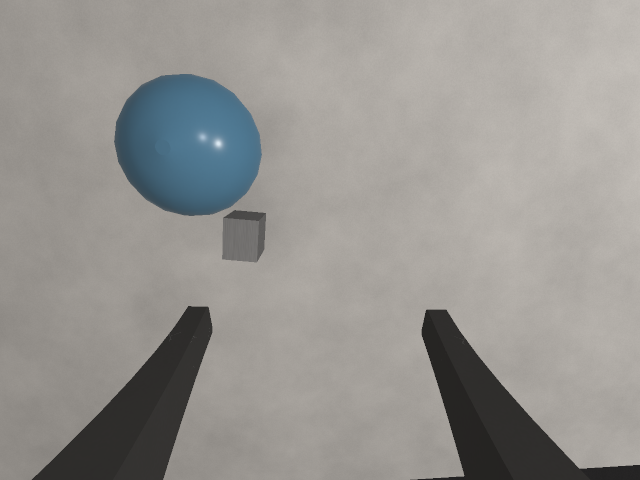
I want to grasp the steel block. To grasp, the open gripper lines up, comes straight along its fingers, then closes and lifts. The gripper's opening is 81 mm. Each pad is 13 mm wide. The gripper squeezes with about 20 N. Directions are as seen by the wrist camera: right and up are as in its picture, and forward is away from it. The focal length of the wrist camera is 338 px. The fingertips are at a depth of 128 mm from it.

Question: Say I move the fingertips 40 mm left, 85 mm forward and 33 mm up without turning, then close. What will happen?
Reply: It's held firmly, and lifts cleanly.
